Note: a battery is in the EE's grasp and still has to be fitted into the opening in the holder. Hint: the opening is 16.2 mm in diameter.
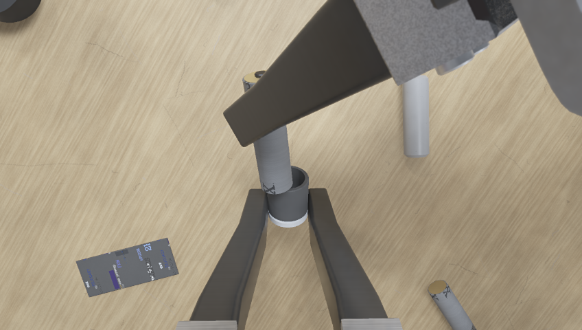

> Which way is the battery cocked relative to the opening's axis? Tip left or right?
Right
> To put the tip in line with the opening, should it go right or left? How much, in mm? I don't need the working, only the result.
5.0 mm right
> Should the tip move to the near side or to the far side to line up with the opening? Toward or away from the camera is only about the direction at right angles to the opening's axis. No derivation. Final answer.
Far side
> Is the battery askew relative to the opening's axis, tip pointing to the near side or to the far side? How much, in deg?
3° to the near side
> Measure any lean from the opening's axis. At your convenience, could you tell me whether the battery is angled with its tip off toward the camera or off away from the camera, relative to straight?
Toward
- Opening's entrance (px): (287, 177)
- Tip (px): (276, 184)
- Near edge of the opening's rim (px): (288, 188)
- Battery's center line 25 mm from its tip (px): (269, 135)
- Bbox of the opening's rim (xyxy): [270, 167, 305, 188]
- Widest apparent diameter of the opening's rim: 35 px
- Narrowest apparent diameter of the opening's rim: 22 px
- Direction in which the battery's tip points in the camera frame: [0.09, 0.83, 0.56]
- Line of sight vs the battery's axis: 53°
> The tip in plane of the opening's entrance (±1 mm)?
Yes
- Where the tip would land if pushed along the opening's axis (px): (276, 186)
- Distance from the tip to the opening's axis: 7.8 mm
